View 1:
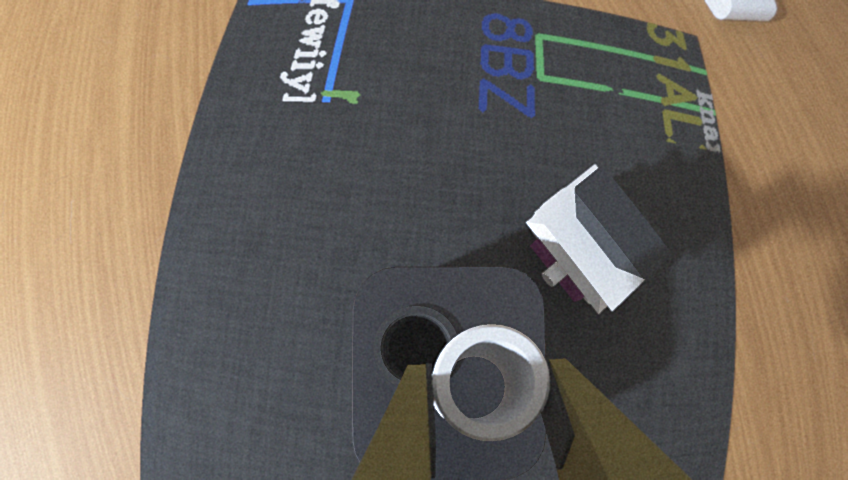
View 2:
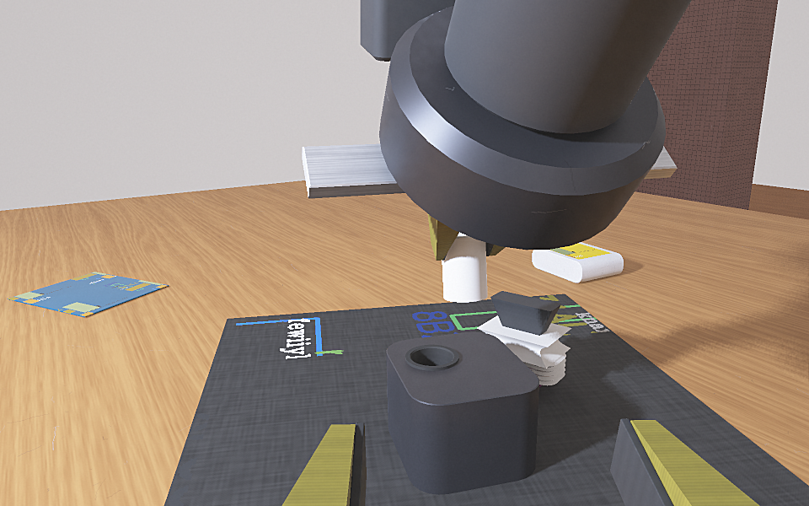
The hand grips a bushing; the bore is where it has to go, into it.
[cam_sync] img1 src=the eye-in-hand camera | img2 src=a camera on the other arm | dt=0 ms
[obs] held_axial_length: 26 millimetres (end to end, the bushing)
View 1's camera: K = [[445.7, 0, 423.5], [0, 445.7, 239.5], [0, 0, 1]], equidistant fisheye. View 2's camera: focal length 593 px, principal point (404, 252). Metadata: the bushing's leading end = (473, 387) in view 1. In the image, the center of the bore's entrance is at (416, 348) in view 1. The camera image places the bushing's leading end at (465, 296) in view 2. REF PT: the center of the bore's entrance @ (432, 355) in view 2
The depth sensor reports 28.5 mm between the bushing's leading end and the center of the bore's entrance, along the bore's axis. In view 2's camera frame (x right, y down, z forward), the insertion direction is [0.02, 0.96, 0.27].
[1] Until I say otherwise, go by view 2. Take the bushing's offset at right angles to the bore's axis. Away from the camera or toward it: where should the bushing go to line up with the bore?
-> Away from it
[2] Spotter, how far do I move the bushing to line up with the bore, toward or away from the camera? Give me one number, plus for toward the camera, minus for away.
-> -4 mm
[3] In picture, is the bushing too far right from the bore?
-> Yes
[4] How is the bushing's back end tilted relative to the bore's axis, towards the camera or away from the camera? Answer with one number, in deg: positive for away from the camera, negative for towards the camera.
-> 6
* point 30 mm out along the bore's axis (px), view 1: (415, 349)
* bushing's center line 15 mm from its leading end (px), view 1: (483, 384)
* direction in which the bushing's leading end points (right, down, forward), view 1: [0.00, 0.35, 0.94]
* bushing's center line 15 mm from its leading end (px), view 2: (464, 261)
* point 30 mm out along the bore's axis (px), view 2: (431, 290)
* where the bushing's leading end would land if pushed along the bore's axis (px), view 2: (464, 360)
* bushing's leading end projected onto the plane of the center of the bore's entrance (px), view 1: (461, 377)
